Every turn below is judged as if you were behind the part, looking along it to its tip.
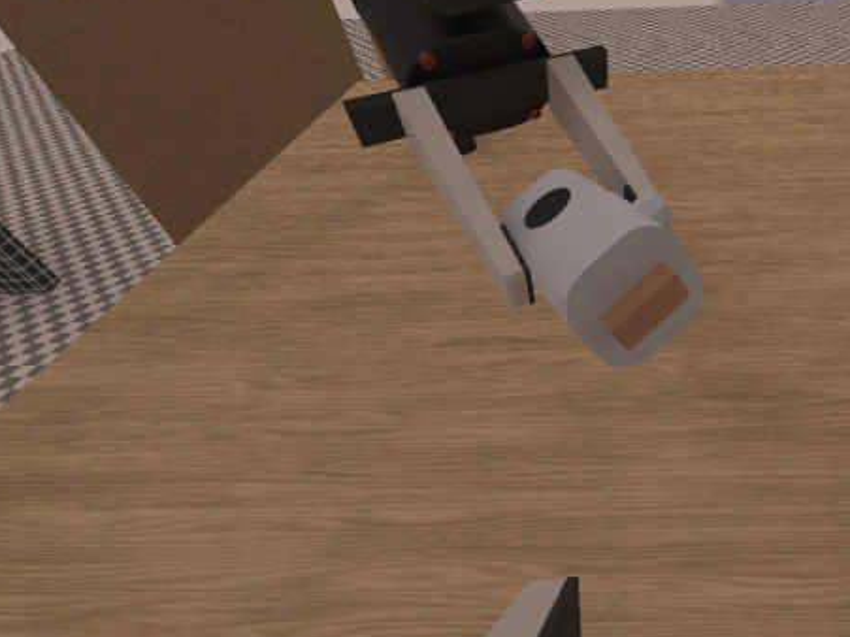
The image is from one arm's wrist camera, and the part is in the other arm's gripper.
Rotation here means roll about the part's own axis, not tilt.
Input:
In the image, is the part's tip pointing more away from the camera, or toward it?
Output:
Toward
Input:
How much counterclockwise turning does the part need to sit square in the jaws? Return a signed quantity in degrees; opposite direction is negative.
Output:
24
